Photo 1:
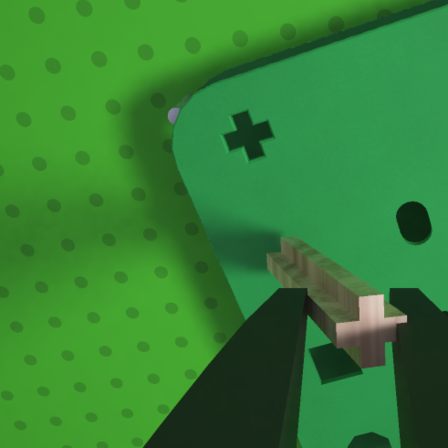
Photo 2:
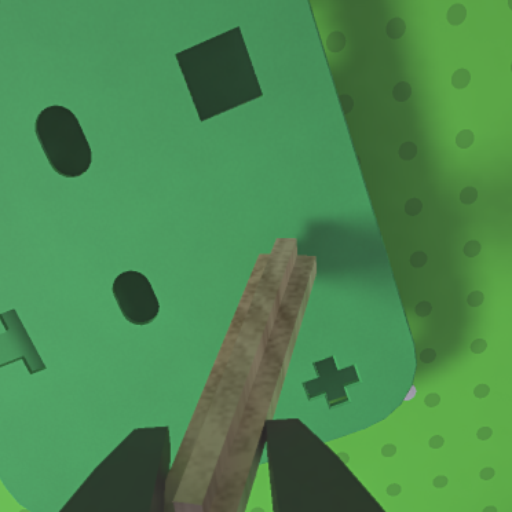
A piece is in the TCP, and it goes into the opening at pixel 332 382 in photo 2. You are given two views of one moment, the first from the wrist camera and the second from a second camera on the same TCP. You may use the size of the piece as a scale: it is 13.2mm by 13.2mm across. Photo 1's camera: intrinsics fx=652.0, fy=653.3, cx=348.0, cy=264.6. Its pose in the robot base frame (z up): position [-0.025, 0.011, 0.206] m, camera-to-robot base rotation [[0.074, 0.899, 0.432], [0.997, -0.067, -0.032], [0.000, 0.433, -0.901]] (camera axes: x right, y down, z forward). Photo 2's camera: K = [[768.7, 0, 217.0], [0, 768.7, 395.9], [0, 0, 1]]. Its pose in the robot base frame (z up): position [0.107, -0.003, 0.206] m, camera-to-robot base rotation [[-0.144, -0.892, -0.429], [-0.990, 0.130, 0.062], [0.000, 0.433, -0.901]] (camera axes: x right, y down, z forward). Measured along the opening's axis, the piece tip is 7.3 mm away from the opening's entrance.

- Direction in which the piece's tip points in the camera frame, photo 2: [0.25, -0.65, 0.72]
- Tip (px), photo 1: (289,259)
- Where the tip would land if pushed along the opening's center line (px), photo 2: (285,255)
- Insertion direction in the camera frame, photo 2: [0.00, -0.43, 0.90]
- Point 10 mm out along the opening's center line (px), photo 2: (337,399)
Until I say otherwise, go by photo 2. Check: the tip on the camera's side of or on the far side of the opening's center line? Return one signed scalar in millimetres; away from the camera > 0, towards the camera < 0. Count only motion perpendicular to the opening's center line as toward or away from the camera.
-36.3
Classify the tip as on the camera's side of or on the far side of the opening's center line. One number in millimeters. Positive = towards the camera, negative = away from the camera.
36.3
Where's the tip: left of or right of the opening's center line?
Left
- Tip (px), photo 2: (287,263)
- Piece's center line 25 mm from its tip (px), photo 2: (265,326)
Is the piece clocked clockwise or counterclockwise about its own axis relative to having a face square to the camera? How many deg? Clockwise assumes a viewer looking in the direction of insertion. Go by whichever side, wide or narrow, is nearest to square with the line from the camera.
19° counterclockwise
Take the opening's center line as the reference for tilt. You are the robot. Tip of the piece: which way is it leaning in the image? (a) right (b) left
a
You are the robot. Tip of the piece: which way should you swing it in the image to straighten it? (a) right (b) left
b
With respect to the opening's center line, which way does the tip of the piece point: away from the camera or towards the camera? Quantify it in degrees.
11° towards
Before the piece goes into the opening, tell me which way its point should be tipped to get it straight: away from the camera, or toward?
Away
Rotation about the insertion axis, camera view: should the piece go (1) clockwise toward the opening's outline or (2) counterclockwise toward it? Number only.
2
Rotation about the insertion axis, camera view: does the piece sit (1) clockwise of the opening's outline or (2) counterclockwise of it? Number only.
1
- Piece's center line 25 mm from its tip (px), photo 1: (307,274)
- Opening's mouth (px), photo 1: (247,136)
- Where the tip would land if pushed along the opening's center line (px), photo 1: (291,248)
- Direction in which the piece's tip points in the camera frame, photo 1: [-0.27, -0.17, 0.95]
